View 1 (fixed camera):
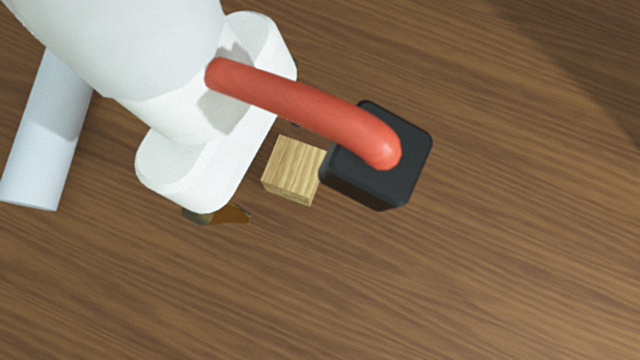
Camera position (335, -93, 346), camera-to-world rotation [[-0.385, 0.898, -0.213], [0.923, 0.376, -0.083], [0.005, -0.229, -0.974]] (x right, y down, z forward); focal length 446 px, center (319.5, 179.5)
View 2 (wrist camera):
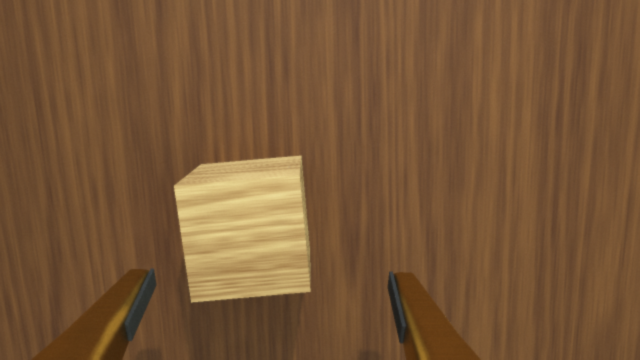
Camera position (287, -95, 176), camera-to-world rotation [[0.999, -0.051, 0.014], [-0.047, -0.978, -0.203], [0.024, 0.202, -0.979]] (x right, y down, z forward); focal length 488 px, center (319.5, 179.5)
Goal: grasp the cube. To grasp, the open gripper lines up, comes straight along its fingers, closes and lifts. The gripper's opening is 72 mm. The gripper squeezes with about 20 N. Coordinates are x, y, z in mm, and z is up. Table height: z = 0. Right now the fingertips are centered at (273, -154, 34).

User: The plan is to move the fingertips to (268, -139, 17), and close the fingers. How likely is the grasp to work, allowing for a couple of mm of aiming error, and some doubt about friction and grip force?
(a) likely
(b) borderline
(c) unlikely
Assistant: a

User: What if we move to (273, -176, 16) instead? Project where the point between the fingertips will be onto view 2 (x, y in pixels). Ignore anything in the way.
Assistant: (280, 315)
